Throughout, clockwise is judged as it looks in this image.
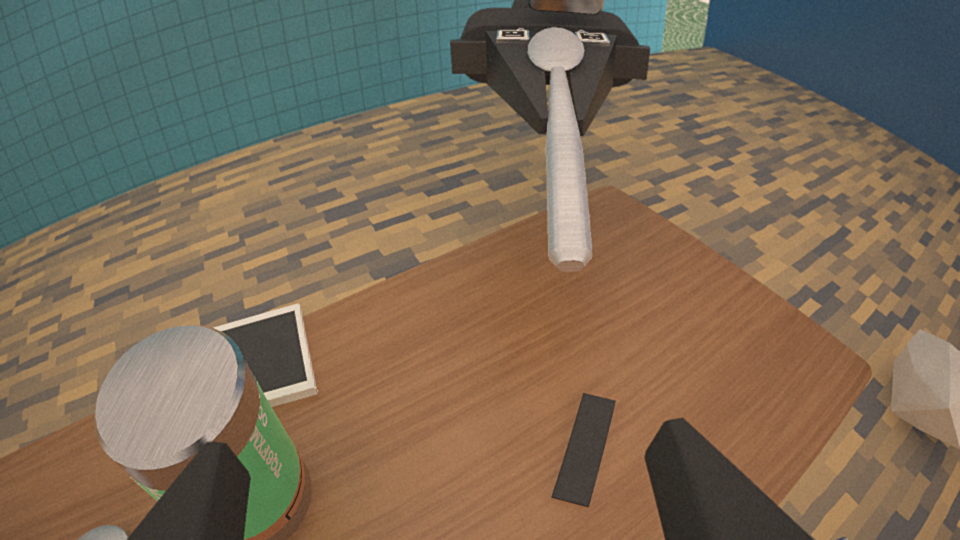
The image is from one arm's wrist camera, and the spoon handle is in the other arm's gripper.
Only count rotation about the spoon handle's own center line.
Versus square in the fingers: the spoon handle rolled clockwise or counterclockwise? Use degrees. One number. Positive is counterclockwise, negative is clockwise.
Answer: 5
